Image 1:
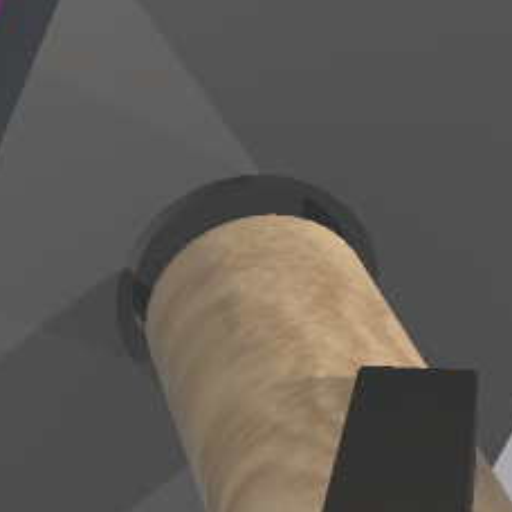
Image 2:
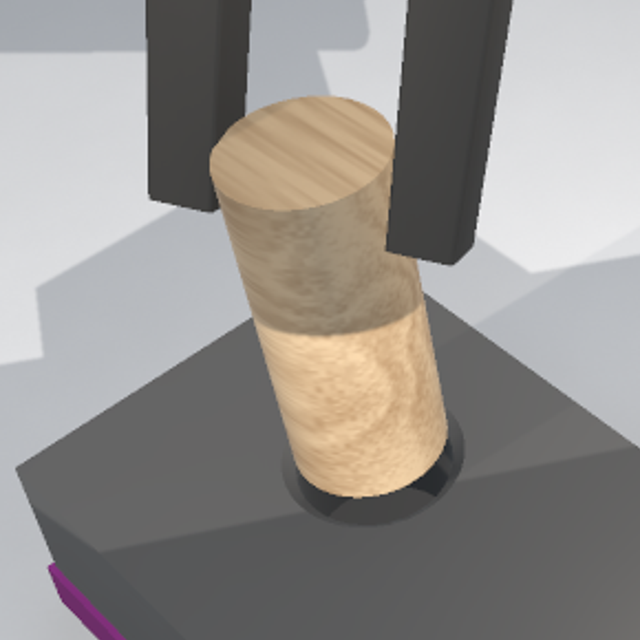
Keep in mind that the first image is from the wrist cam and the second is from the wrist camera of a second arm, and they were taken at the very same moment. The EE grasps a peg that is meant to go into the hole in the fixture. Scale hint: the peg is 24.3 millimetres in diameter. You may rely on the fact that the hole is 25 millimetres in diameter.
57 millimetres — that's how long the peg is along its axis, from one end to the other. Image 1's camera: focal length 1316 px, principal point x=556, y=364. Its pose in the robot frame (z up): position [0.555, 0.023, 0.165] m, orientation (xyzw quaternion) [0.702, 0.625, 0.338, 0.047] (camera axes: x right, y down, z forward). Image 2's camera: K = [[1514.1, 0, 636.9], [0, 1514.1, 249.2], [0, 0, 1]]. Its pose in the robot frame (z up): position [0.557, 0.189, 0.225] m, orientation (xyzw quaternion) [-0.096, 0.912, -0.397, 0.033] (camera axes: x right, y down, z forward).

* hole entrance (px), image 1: x=252, y=297
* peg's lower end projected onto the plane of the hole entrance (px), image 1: x=252, y=298
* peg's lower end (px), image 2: x=370, y=436
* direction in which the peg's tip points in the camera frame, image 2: [0.04, 0.74, 0.67]
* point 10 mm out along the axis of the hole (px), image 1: x=275, y=340
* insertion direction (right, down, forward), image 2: [-0.02, 0.73, 0.68]
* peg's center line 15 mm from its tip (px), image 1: x=298, y=392
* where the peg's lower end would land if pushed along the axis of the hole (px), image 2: x=373, y=453
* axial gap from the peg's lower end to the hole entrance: 0.004 m
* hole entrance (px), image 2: x=373, y=453
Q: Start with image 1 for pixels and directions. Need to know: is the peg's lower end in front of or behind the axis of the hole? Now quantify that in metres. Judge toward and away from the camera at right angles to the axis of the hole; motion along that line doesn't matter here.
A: 0.000 m
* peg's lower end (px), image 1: x=261, y=316
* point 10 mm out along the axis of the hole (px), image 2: x=367, y=412
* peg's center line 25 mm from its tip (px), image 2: x=343, y=323
